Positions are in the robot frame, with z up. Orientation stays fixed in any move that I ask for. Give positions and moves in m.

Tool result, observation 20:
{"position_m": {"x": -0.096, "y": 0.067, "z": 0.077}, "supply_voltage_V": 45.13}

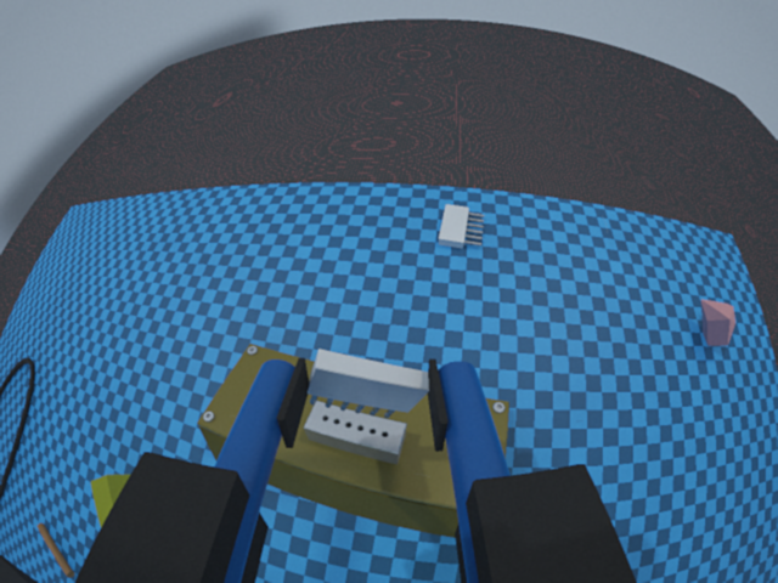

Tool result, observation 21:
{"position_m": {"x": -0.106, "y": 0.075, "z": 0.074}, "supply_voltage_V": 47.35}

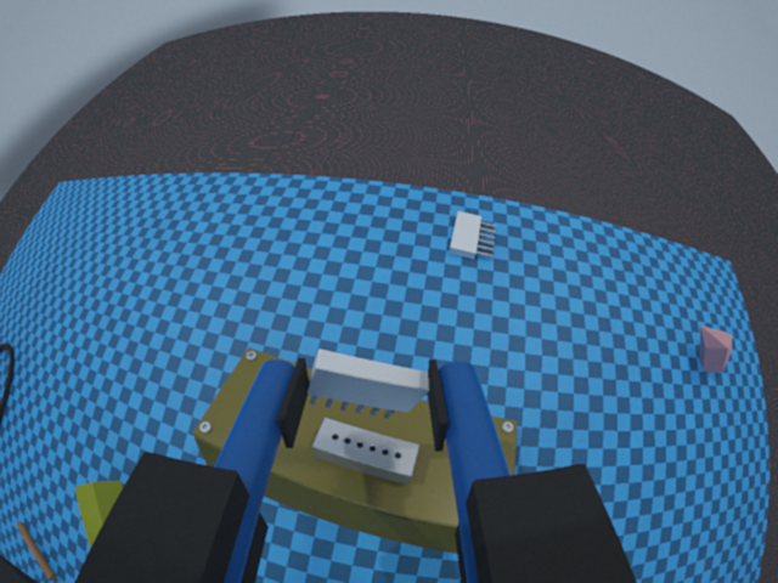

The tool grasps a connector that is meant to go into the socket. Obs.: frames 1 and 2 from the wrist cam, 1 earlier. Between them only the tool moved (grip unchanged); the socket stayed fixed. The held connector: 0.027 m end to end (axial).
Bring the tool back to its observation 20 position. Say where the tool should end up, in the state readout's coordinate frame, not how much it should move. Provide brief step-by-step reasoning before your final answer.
Now at {"x": -0.106, "y": 0.075, "z": 0.074}
Move by {"x": 0.010, "y": -0.008, "z": 0.003}
x: -0.106 + 0.010 = -0.096
y: 0.075 - 0.008 = 0.067
z: 0.074 + 0.003 = 0.077
Answer: {"x": -0.096, "y": 0.067, "z": 0.077}

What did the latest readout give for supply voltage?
47.35 V
